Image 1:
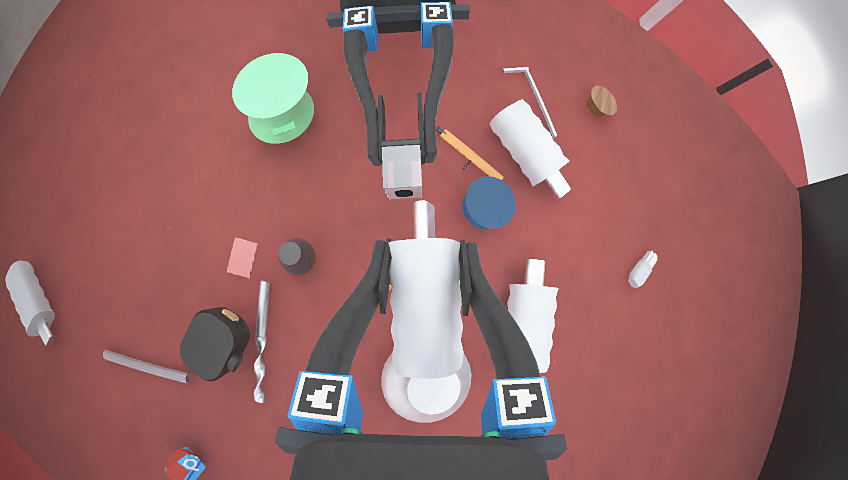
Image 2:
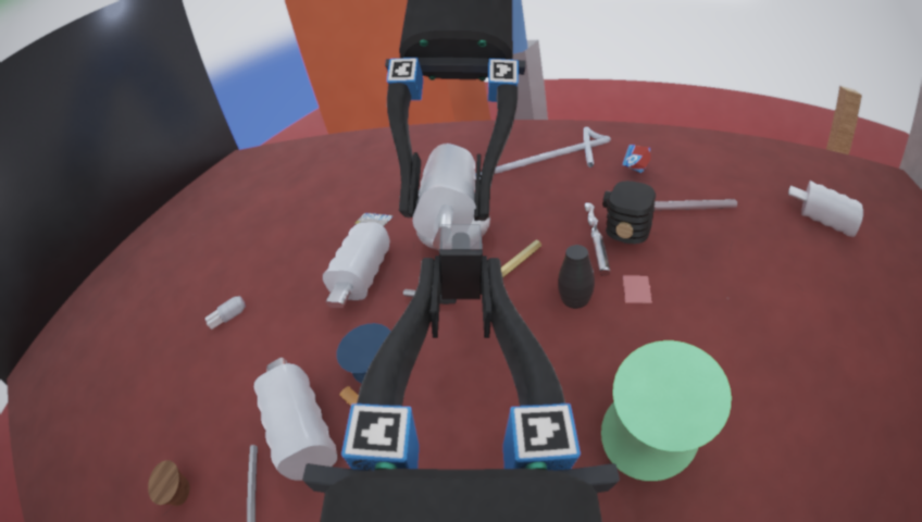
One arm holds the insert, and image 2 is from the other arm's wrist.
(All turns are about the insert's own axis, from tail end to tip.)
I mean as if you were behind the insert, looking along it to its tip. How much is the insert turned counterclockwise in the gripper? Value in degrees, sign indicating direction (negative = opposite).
21
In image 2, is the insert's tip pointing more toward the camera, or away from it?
toward
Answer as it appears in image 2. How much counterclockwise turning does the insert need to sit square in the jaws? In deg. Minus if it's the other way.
21
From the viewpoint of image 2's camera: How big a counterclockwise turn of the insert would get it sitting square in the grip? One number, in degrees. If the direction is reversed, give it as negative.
21
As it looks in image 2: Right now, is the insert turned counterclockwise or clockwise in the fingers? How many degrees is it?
clockwise, 21°
